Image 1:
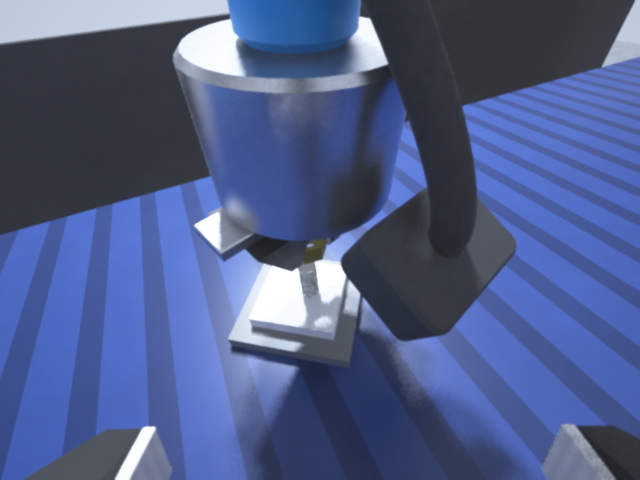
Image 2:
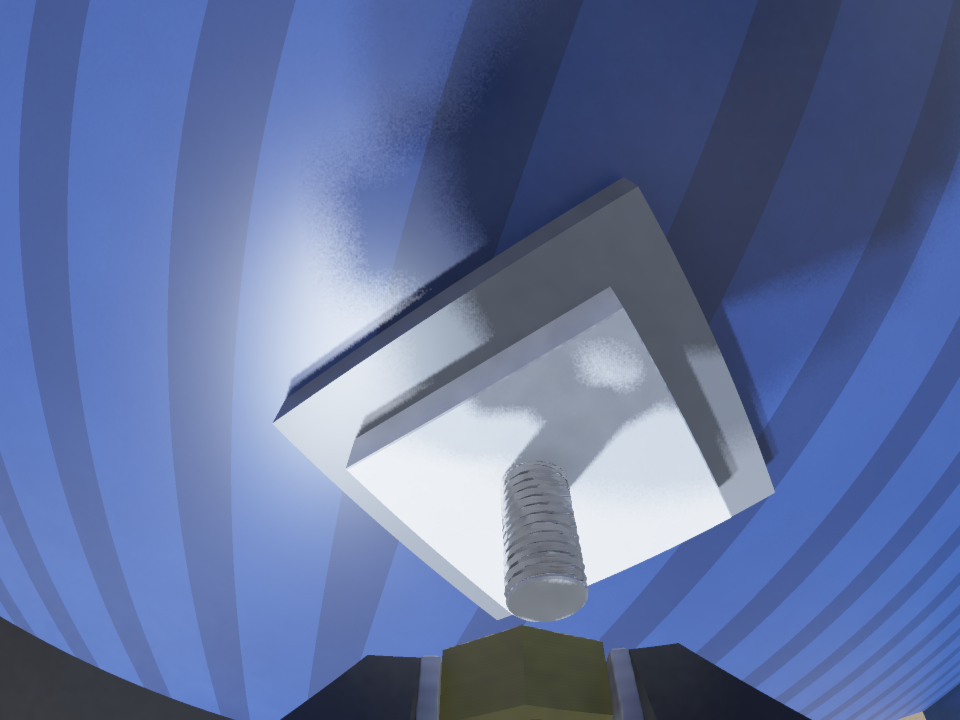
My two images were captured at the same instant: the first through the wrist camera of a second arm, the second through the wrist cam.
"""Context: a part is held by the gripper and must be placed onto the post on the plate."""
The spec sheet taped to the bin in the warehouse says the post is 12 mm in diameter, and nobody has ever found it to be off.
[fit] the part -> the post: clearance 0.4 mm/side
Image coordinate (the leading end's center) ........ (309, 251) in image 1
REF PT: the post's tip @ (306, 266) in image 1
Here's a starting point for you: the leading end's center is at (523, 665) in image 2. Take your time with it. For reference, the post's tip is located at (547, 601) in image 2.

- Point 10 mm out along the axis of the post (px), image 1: (305, 255)
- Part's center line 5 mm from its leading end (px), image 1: (308, 245)
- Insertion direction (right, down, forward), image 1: [0.06, 0.73, 0.68]
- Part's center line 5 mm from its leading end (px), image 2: (524, 700)
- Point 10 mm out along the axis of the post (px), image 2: (553, 664)
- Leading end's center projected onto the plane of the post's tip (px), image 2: (519, 606)
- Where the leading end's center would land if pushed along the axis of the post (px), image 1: (310, 262)

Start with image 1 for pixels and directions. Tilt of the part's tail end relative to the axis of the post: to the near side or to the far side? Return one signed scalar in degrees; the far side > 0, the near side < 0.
1

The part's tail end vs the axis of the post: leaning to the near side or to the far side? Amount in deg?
1° to the far side

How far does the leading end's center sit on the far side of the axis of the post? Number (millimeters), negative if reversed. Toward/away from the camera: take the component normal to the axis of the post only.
3

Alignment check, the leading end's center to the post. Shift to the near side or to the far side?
Near side

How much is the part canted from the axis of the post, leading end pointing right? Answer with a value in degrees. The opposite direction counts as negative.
0
